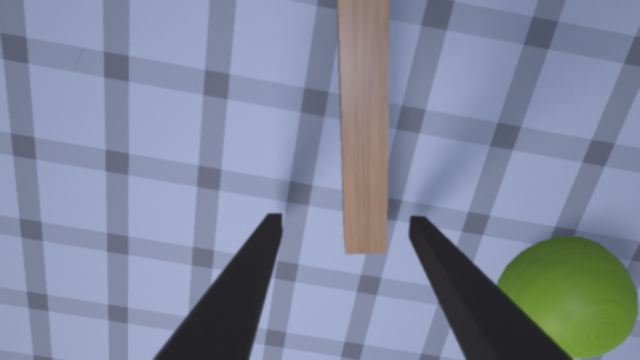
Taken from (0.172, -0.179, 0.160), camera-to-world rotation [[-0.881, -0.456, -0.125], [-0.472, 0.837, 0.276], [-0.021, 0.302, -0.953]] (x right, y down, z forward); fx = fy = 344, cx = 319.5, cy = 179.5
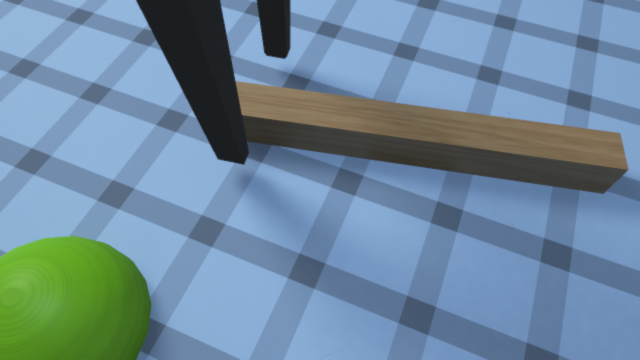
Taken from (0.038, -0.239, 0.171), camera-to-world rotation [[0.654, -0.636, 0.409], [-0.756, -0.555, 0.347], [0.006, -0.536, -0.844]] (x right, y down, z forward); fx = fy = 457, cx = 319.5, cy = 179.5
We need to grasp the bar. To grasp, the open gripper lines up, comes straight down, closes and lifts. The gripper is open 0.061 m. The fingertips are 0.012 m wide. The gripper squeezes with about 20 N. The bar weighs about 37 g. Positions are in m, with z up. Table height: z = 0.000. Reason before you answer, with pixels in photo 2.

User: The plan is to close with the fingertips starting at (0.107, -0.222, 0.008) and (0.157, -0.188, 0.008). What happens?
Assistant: Open fingertips: (403, 271) and (407, 142)
Their height above the table: 0.008 m
Way in: a finger hits the bar at (400, 126).
Answer: A finger hits the bar on the way in.
